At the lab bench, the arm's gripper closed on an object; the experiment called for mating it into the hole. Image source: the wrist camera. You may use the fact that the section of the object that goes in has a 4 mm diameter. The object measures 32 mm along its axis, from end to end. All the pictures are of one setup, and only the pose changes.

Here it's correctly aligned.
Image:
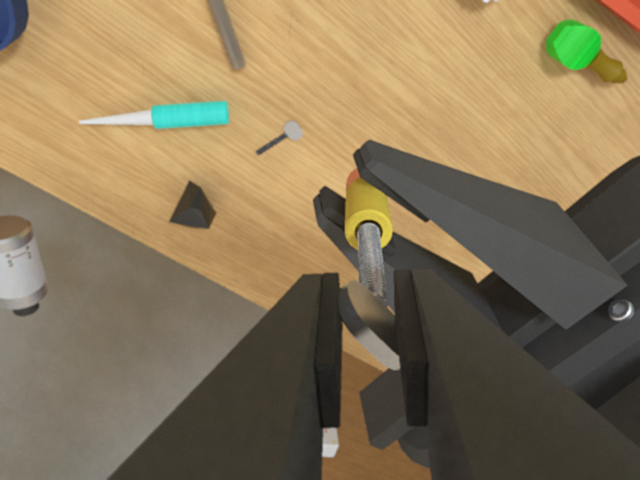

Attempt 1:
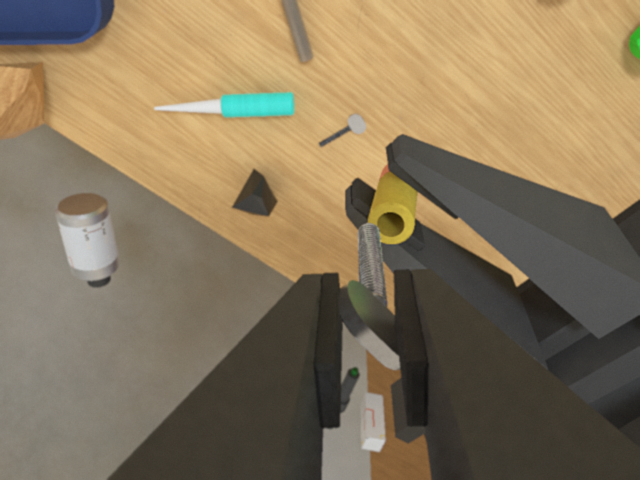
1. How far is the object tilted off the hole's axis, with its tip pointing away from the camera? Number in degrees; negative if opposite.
1.9
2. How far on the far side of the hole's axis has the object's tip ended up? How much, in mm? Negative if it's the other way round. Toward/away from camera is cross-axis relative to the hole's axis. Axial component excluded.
0.9
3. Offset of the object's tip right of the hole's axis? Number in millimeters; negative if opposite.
-3.5
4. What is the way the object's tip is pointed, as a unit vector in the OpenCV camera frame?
[0.05, -0.45, 0.89]
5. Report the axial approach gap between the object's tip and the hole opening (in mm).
3.2 mm

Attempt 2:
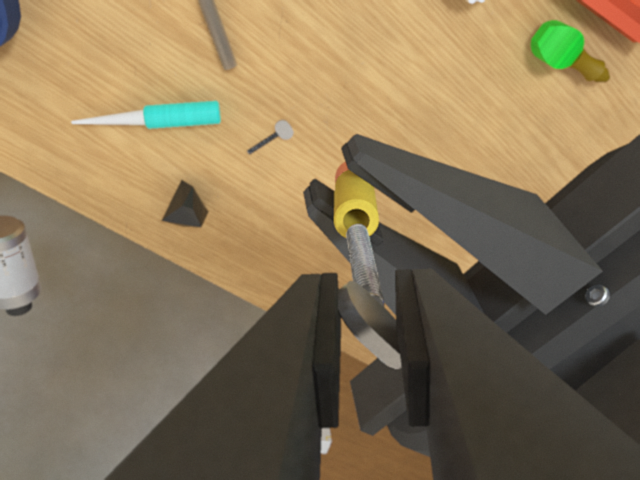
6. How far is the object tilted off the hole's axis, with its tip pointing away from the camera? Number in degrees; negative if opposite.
0.2
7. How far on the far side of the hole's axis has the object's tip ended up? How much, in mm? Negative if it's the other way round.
0.0
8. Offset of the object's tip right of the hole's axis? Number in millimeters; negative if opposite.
0.0
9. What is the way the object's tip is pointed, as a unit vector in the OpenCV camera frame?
[-0.02, -0.44, 0.90]
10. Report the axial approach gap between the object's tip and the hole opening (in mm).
5.6 mm

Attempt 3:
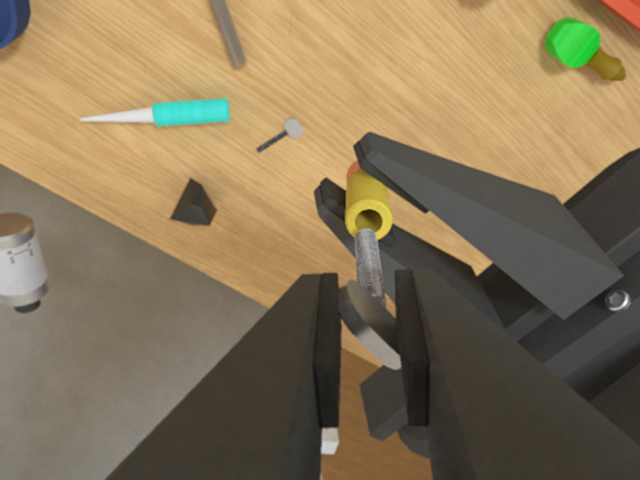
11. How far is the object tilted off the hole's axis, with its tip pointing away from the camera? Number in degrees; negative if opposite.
2.3
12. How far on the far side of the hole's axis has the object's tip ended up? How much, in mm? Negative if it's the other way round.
2.0
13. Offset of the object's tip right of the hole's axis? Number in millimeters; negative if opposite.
-0.7
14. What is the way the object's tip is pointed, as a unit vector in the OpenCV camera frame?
[0.04, -0.41, 0.91]
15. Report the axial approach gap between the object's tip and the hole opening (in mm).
2.5 mm

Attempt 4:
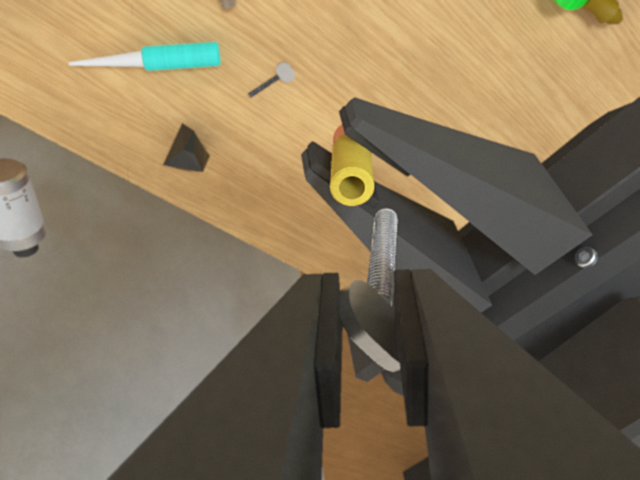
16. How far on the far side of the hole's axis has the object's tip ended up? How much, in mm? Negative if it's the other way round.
0.7
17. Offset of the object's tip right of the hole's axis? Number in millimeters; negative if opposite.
5.8
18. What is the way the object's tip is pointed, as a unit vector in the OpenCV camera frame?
[0.15, -0.55, 0.82]
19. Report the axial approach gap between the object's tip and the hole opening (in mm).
10.6 mm

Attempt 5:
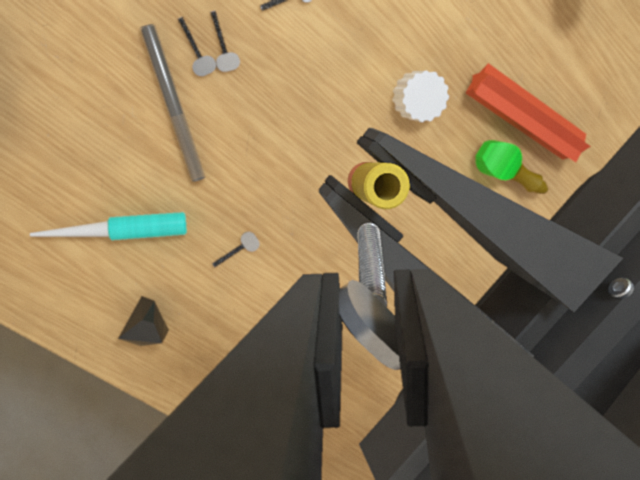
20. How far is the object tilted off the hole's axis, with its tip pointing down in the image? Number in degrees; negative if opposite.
-17.8
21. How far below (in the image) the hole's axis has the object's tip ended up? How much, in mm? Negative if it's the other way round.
7.9
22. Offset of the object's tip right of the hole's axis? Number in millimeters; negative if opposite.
-3.8
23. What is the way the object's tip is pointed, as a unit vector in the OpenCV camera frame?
[0.05, -0.45, 0.89]
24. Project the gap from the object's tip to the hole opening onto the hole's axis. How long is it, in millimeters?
Hard to tell from nearly end-on: roughly 1 to 12 mm. A look from the side would settle it.

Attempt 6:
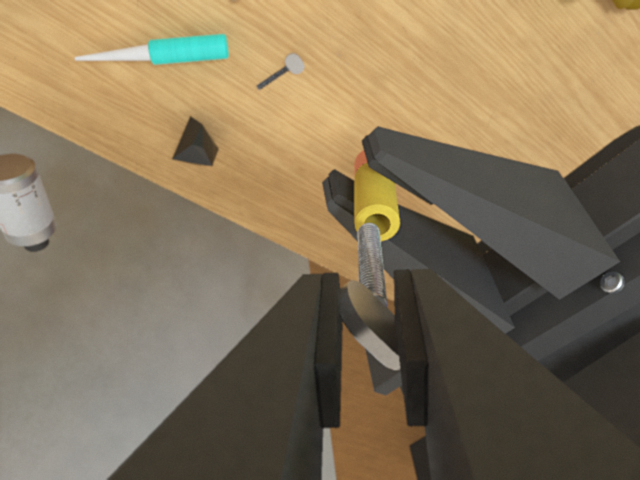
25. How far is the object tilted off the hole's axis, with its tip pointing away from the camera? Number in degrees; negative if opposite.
9.2
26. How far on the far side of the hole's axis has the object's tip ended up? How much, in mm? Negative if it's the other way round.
-2.1
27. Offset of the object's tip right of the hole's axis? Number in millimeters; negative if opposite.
-1.6
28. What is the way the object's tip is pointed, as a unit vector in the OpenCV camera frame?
[0.05, -0.45, 0.89]
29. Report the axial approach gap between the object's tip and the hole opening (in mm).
5.3 mm
